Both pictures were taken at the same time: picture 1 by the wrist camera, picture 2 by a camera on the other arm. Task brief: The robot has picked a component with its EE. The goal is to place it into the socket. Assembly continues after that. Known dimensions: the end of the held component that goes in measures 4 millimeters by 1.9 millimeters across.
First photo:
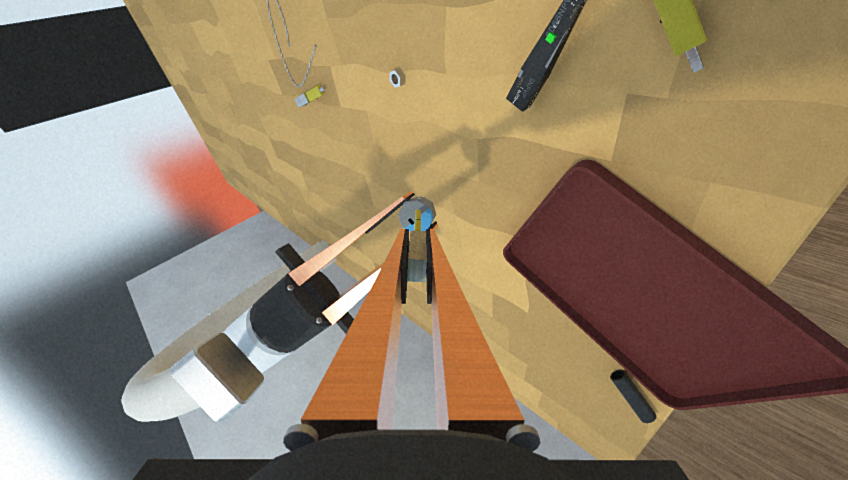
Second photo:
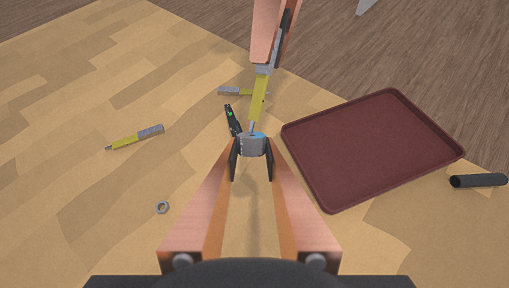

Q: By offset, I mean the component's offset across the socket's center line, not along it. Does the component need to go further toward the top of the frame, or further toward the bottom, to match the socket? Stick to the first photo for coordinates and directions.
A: Further toward the bottom
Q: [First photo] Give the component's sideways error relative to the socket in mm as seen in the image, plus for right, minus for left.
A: +5 mm
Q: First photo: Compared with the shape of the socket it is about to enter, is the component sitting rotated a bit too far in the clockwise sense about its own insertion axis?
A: Yes
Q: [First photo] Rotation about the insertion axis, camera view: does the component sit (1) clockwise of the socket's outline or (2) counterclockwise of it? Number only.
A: 1
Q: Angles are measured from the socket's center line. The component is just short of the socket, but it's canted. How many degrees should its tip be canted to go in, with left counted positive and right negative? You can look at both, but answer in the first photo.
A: -10°
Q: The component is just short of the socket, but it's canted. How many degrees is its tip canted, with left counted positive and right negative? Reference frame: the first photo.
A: +10°
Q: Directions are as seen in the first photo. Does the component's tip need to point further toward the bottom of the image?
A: Yes
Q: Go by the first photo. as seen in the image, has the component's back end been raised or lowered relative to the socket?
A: it's been lowered.
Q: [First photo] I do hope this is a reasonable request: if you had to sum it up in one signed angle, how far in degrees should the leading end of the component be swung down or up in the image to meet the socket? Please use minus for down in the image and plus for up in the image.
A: -7°
